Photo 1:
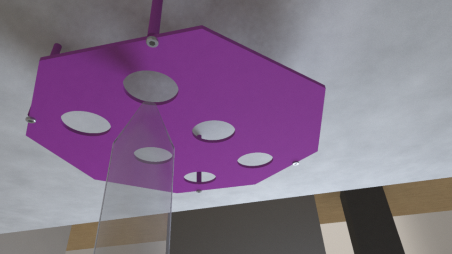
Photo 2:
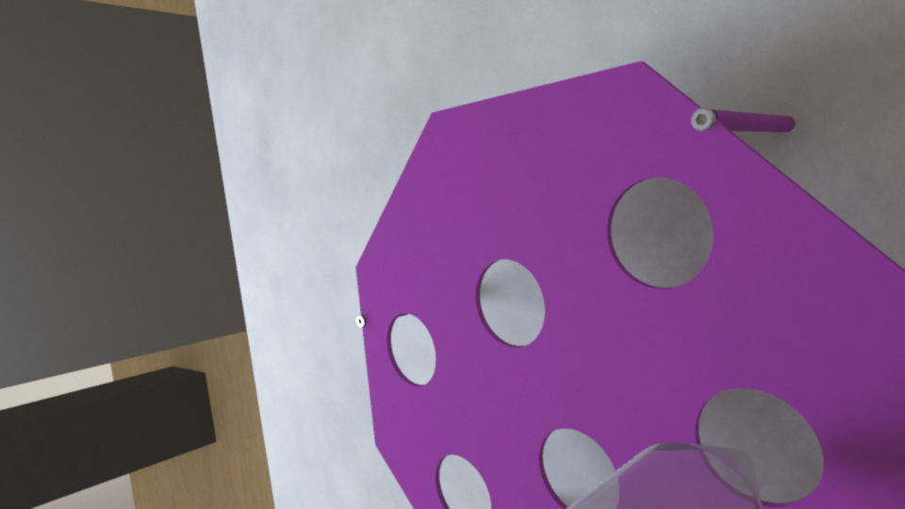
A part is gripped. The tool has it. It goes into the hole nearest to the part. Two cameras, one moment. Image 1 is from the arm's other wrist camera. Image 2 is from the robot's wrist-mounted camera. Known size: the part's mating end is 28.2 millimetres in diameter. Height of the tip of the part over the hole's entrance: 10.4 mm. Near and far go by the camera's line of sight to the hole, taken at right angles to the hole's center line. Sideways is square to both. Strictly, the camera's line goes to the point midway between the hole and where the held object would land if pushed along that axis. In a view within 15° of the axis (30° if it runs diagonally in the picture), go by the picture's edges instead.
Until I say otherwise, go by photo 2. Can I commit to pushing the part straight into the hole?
Yes. It's lined up and straight, so slide it straight in.
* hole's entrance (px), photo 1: [151, 89]
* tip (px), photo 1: [149, 105]
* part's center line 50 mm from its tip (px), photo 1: [138, 200]
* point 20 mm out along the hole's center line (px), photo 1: [147, 120]
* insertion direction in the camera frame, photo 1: [-0.04, -0.85, 0.53]
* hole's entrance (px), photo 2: [754, 447]
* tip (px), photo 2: [738, 463]
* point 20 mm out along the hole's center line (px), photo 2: [722, 480]
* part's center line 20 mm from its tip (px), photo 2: [701, 500]
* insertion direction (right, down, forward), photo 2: [0.71, -0.13, 0.70]
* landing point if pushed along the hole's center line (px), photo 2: [754, 446]
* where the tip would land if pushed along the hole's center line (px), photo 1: [151, 89]
